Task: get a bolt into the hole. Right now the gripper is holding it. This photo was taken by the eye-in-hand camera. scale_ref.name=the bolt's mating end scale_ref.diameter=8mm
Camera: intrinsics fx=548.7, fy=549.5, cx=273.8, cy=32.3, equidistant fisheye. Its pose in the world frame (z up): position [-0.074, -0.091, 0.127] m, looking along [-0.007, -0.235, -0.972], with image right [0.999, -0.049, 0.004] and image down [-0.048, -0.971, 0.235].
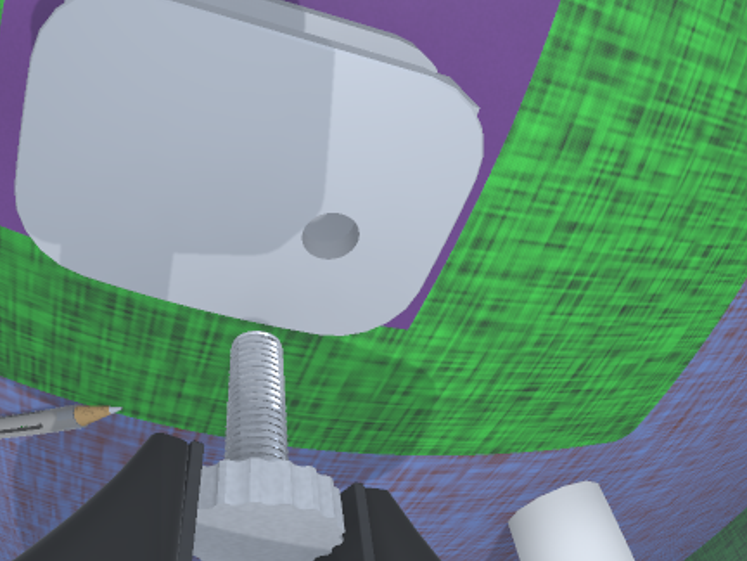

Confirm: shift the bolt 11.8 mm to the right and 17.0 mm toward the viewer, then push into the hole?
No. Tilt the bolt's tail end 2° away from the viewer, pivoting on its leading end. Then make that move, and guide it straight in.
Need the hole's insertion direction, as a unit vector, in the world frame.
[0.00, 0.00, -1.00]
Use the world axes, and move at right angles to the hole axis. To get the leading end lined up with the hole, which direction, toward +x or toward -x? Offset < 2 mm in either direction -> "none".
+x
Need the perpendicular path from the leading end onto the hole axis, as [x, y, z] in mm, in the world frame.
[11.7, 17.1, 0.0]
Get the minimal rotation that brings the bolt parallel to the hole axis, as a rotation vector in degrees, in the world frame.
[2, -1, 0]
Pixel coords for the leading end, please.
[256, 347]
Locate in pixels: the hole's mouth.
[330, 236]
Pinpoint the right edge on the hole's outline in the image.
[359, 234]
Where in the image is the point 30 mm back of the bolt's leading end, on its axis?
[256, 513]
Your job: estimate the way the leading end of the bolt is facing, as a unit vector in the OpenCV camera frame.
[-0.02, -0.20, 0.98]
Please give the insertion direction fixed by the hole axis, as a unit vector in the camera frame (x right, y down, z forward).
[0.00, -0.24, 0.97]
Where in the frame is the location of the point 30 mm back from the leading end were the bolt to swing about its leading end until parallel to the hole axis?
[251, 517]
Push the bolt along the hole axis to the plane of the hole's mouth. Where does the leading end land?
[257, 324]
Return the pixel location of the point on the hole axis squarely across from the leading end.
[334, 258]
